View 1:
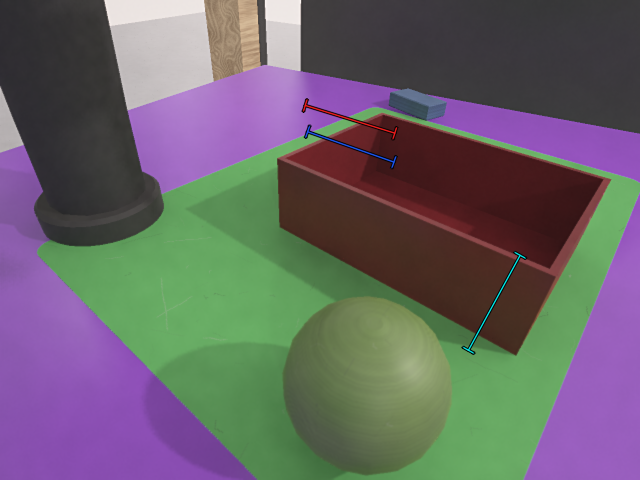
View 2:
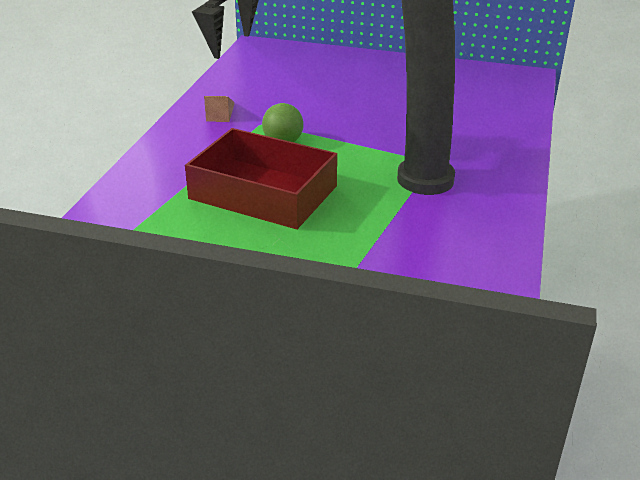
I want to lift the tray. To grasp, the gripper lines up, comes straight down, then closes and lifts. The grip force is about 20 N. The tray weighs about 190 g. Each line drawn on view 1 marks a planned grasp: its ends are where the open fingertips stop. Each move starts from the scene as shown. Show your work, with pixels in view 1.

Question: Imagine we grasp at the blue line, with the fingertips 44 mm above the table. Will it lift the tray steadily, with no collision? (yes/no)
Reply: Open fingertips: (307, 131) and (393, 162)
Way in: clear.
The fingers overlap it by 15 mm from their tips.
Width at the pads: 3 mm
Once gripped, the pads press on it head-on.
Weight: about 190 g
Center of mass: (430, 215), 93 mm horizontally from the middle of where it's gripped
The pads can hold that.
Answer: yes

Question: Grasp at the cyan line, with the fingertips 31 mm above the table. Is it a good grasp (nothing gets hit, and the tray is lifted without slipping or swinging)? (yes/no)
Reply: Open fingertips: (468, 350) and (520, 255)
Way in: clear.
The fingers overlap it by 28 mm from their tips.
Width at the pads: 4 mm
Once gripped, the pads press on it head-on.
Weight: about 190 g
Center of mass: (430, 215), 98 mm horizontally from the middle of where it's gripped
The pads can hold that.
Answer: yes
